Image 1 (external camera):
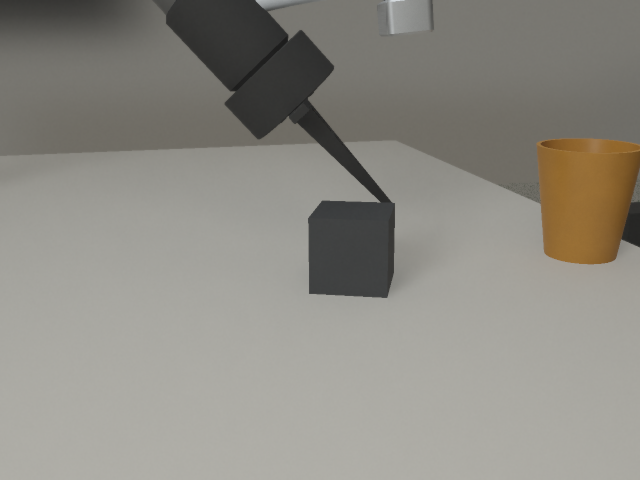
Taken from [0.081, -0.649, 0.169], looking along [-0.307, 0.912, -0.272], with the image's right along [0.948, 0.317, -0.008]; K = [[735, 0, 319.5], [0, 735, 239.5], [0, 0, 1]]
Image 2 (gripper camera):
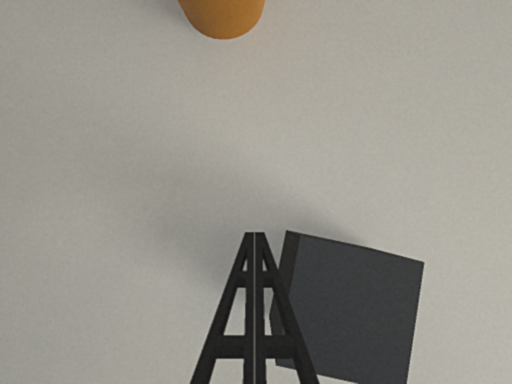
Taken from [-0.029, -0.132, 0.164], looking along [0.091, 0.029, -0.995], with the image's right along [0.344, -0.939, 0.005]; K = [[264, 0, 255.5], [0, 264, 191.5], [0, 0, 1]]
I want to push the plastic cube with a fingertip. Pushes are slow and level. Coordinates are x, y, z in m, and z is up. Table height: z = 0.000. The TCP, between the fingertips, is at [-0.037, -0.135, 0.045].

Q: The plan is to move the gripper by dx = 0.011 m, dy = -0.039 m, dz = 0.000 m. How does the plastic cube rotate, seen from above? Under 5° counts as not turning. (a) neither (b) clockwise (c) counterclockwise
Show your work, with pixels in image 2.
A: The push goes from [254, 235] to [344, 243].
In image 2, it goes mostly right.
The center of mass is at [332, 294]. Projected to the push's height, it's at [345, 306].
The push's line passes above the center of mass.
Pushing right, above the center of mass, turns it clockwise.
Answer: b

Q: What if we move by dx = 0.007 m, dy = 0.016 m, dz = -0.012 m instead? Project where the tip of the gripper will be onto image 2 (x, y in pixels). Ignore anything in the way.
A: [229, 208]

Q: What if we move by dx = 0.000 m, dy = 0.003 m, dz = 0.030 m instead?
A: [247, 239]

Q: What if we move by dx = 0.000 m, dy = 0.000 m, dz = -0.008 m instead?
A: [254, 234]
